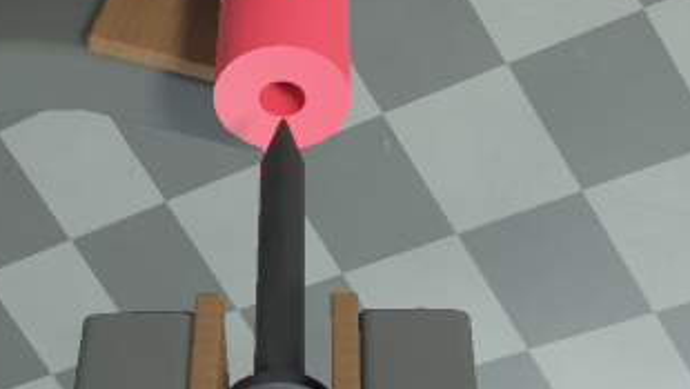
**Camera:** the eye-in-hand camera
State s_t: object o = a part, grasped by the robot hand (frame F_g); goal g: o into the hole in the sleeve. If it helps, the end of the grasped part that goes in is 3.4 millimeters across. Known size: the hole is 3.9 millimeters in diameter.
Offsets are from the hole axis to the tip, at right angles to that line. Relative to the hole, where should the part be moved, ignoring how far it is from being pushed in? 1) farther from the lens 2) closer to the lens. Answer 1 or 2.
1
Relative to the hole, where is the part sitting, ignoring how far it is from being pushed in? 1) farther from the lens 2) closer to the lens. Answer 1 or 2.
2
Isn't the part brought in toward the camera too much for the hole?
Yes
